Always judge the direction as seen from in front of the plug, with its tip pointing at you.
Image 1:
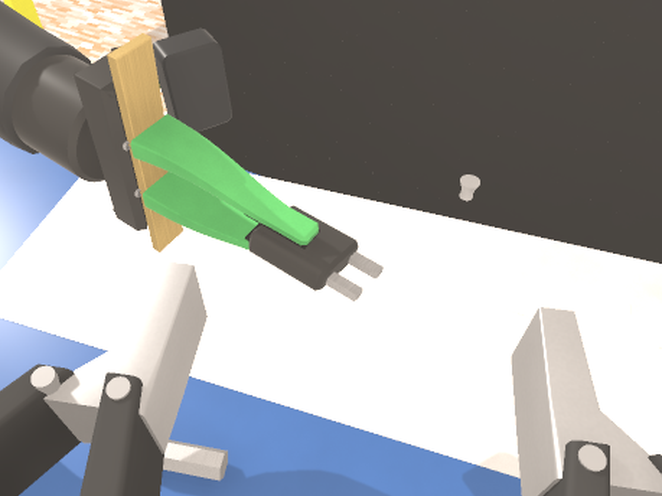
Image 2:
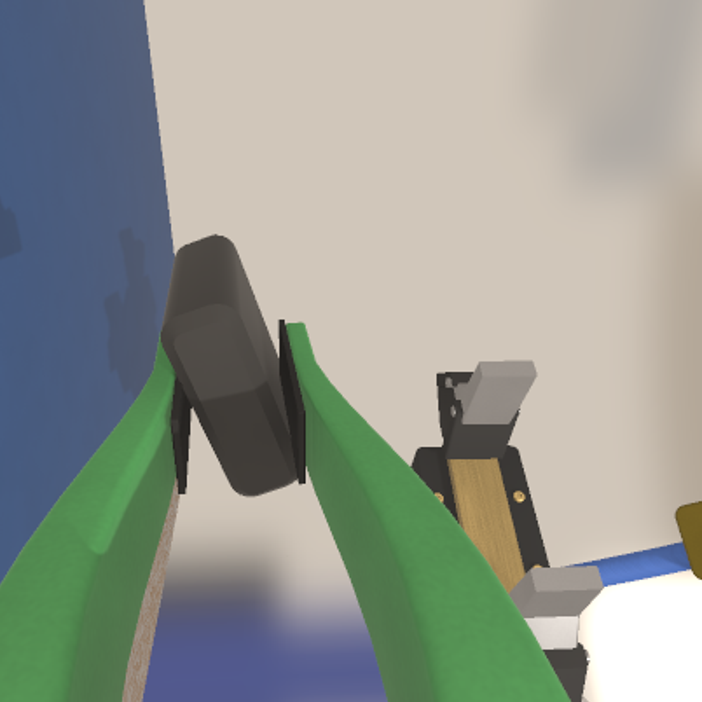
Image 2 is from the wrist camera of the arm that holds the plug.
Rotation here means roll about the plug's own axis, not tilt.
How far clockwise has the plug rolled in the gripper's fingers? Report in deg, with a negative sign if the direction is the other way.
18
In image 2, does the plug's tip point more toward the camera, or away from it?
Away
